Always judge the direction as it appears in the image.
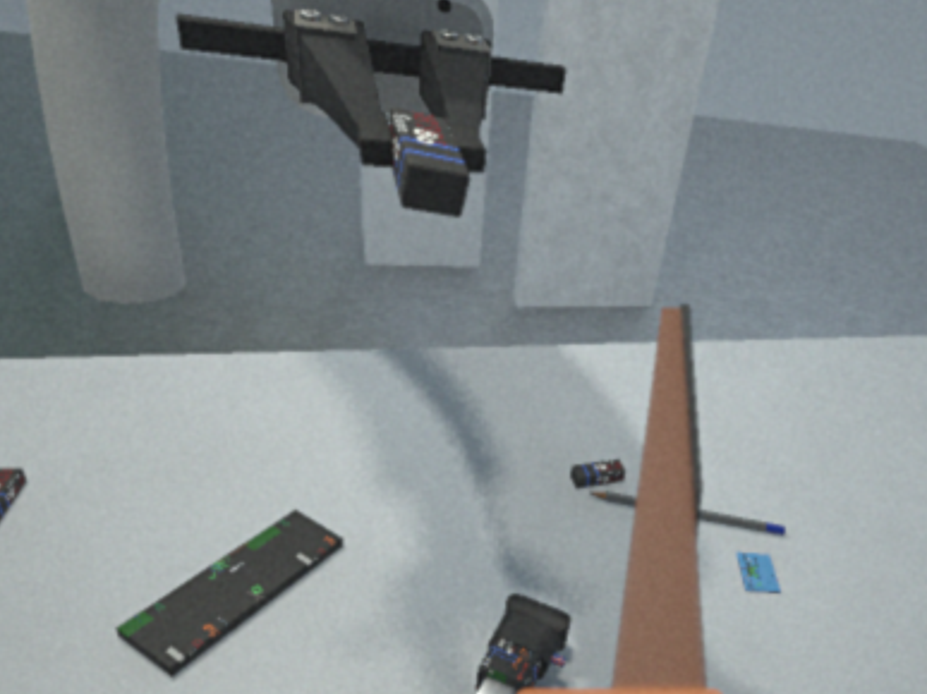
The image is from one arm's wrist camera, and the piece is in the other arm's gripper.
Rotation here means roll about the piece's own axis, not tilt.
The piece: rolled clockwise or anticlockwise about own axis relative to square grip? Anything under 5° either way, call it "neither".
clockwise
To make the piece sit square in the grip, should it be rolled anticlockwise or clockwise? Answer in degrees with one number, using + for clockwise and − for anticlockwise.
-8
